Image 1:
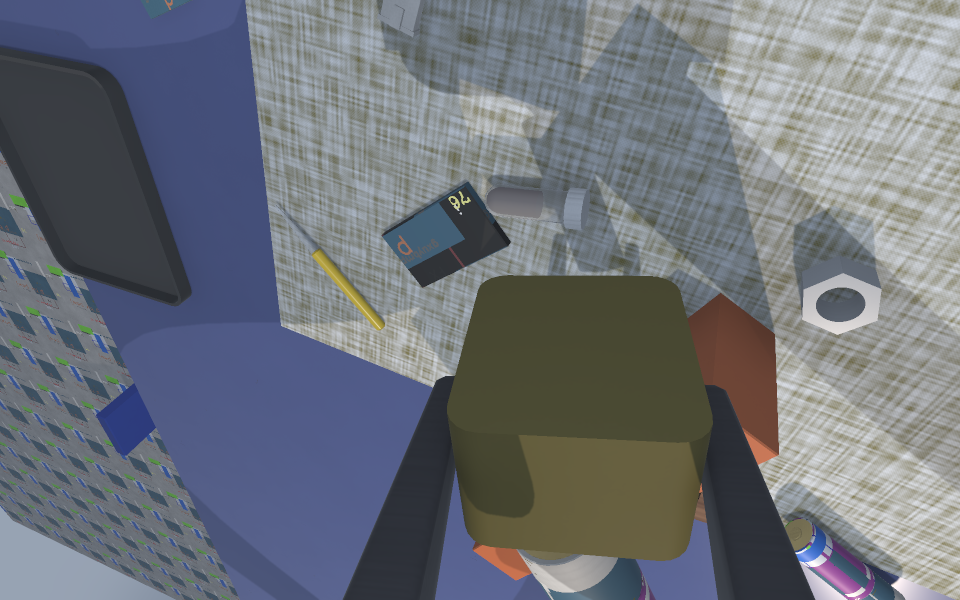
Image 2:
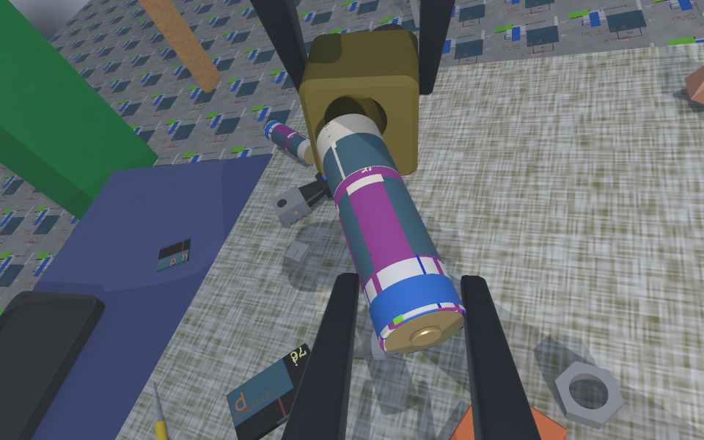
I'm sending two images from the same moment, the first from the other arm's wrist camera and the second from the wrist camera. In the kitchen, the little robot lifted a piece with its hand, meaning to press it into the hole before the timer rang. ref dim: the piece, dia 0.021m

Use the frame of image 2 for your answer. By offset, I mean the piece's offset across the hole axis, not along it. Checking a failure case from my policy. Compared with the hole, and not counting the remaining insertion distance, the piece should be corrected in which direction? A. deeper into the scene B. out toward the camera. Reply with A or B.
B
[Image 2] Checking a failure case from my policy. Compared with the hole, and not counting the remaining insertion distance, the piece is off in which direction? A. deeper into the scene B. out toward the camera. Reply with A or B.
A
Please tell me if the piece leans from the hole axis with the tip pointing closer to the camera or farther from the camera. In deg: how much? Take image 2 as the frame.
3.8° farther
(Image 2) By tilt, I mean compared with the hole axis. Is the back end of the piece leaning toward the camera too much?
Yes
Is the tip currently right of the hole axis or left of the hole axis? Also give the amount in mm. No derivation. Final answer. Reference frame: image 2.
1.8 mm left
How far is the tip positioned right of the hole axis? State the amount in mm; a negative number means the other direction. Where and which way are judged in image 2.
-1.8
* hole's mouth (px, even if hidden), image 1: [565, 487]
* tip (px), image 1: [556, 516]
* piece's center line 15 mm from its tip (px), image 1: [580, 557]
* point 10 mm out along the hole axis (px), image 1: [566, 519]
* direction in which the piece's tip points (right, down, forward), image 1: [-0.41, -0.78, -0.47]
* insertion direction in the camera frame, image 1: [-0.08, -0.83, -0.55]
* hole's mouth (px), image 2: [355, 121]
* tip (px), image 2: [347, 140]
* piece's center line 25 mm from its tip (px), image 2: [368, 193]
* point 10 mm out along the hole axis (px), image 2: [353, 140]
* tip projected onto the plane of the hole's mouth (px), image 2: [350, 121]
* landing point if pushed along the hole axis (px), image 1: [556, 486]
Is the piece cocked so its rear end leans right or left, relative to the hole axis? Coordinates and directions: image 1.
right
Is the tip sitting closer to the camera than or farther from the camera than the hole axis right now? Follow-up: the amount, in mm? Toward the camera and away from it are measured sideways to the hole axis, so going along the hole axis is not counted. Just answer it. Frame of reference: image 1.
0.3 mm farther
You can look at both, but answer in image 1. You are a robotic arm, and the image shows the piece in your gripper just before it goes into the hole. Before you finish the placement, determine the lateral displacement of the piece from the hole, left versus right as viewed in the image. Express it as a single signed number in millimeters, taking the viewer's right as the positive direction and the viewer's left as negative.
-1.9 mm
